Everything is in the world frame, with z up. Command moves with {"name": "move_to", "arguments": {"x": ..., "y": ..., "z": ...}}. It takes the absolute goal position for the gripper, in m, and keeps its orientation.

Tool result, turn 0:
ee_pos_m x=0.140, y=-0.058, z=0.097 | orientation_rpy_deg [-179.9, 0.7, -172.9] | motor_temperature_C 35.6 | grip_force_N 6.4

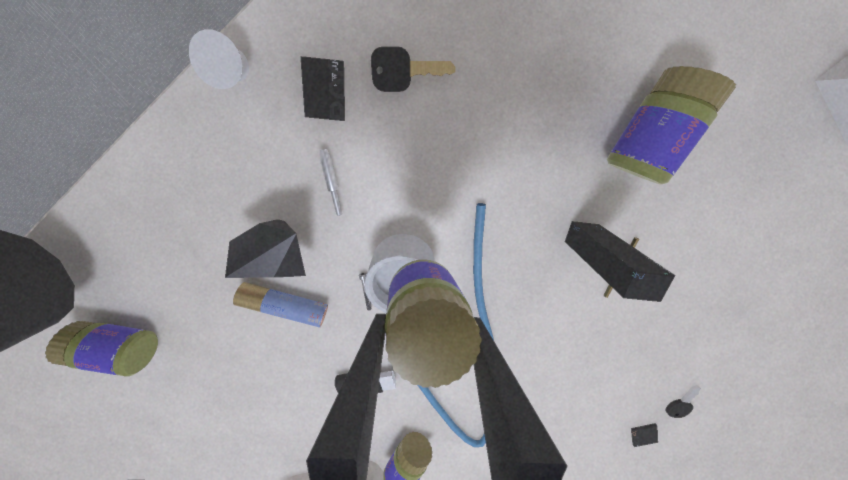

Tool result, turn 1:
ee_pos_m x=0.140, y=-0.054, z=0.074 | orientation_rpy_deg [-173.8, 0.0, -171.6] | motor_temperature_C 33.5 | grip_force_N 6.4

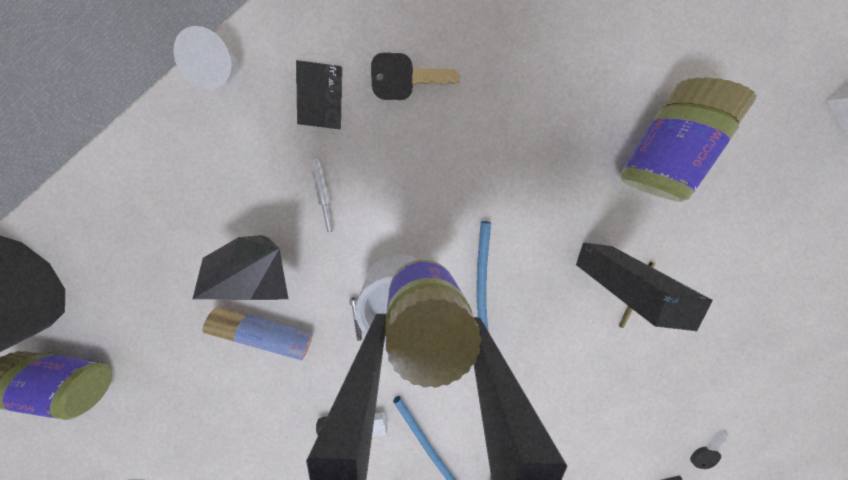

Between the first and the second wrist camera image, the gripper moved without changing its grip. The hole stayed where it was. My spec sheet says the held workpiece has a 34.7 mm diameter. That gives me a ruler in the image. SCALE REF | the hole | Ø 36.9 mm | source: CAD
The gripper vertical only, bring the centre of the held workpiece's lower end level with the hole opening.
{"name": "move_to", "arguments": {"x": 0.140, "y": -0.054, "z": 0.065}}

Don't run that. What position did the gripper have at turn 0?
x=0.140, y=-0.058, z=0.097

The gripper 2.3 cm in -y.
{"name": "move_to", "arguments": {"x": 0.140, "y": -0.077, "z": 0.074}}
